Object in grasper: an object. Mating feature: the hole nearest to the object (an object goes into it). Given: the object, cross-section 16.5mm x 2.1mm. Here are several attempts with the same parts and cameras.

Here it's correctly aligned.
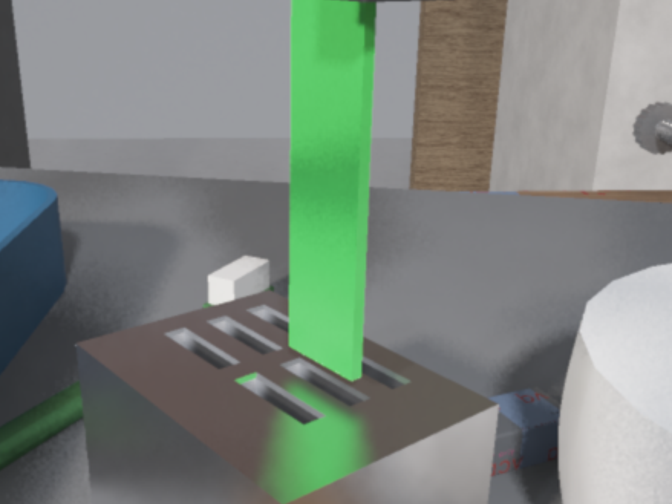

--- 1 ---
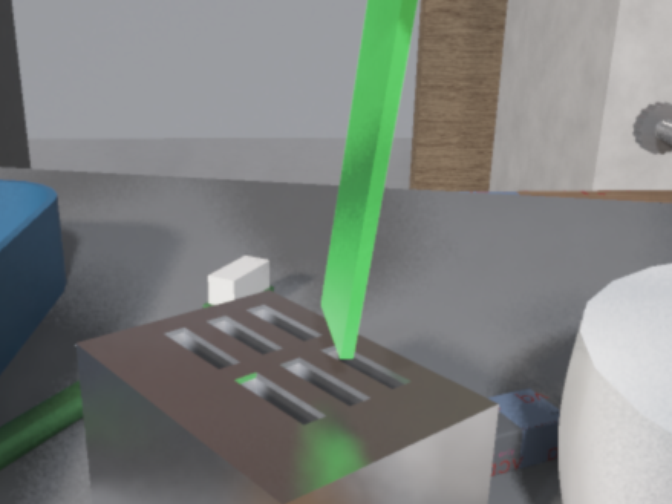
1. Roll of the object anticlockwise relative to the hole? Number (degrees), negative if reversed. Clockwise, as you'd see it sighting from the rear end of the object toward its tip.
-28.3

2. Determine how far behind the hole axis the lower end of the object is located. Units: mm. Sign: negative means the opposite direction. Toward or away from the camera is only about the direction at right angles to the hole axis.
+0.8
